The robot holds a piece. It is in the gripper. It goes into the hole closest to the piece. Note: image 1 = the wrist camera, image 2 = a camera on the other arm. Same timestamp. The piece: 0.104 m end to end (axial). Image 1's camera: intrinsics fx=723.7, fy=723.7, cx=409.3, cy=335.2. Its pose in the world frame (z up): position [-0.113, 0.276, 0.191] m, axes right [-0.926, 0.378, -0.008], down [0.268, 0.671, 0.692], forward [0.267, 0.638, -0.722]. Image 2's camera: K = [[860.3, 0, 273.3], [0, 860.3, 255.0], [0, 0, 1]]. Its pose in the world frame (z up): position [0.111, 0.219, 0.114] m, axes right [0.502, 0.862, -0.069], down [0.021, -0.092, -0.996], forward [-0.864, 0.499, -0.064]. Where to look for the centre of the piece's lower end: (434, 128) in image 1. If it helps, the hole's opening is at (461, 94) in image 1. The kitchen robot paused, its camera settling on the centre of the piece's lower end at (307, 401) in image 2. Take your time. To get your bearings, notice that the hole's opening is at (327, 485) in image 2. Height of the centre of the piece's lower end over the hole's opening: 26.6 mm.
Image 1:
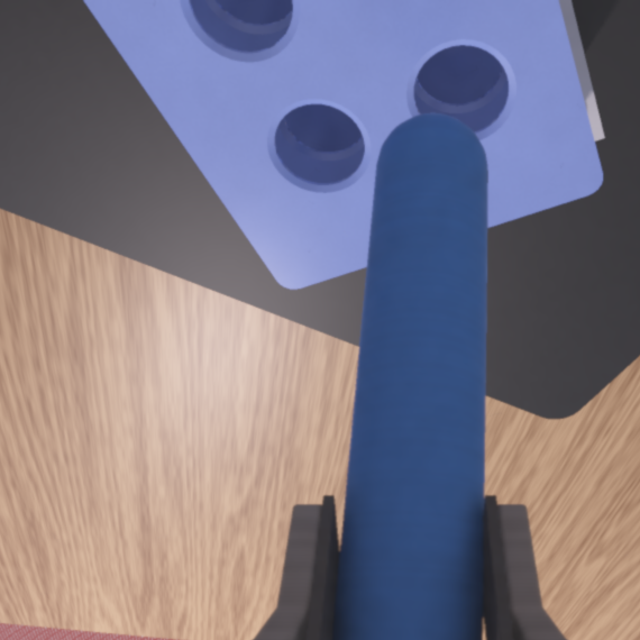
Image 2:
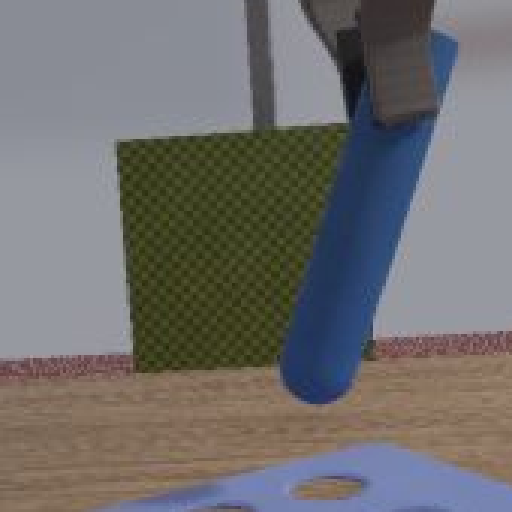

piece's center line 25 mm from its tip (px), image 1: (428, 233)
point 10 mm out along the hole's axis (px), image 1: (463, 115)
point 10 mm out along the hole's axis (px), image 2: (325, 451)
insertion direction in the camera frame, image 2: [0.07, 1.00, 0.06]
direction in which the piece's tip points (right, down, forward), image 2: [-0.29, 0.95, 0.06]
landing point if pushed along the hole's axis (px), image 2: (313, 495)
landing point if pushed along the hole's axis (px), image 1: (432, 71)
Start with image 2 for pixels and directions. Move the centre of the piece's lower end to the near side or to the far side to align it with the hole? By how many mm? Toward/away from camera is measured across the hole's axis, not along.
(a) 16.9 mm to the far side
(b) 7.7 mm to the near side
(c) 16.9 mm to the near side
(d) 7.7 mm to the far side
d
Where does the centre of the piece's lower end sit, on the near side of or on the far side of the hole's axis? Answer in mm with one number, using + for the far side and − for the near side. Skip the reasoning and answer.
-7.7
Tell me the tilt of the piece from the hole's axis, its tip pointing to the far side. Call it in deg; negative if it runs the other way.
-1
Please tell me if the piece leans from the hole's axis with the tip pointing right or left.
left
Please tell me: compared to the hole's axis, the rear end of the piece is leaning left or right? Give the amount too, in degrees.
21° right
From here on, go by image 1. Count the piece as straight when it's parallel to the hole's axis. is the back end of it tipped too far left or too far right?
left
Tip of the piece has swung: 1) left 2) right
2
